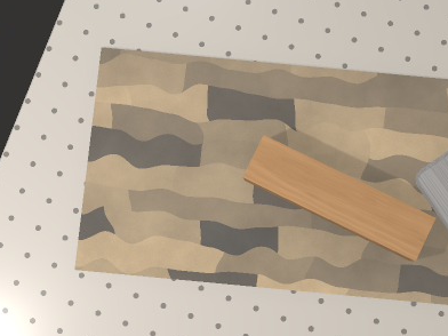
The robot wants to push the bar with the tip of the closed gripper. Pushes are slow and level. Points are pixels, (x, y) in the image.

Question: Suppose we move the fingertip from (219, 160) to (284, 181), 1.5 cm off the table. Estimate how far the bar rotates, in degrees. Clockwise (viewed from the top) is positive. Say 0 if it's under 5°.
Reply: 0
